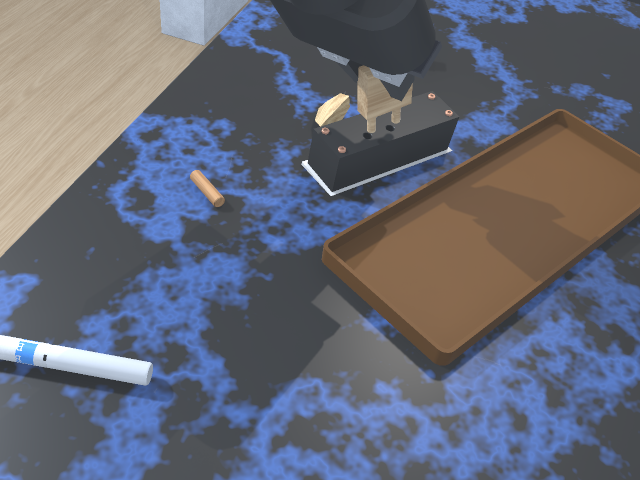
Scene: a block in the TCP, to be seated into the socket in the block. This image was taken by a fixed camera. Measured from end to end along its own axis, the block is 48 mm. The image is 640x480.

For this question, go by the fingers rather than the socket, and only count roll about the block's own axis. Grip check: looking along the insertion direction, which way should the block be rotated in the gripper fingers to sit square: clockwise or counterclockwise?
Counterclockwise
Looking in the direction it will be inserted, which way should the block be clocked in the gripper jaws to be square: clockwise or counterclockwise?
Counterclockwise
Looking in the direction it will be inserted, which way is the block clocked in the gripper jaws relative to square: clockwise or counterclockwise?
Clockwise
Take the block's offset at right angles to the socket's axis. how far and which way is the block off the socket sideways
1.9 mm right
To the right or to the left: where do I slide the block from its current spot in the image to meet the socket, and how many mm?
To the left, 1.9 mm
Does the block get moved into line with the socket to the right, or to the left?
left
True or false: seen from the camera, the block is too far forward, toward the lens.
True
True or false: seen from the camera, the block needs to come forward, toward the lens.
False
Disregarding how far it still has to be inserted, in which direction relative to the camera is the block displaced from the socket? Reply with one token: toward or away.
toward
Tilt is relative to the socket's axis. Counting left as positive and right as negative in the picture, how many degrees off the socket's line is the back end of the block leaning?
10°
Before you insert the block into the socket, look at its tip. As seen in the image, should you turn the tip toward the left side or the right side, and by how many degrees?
The left side, 10 degrees
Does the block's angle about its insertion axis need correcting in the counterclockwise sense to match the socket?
Yes.
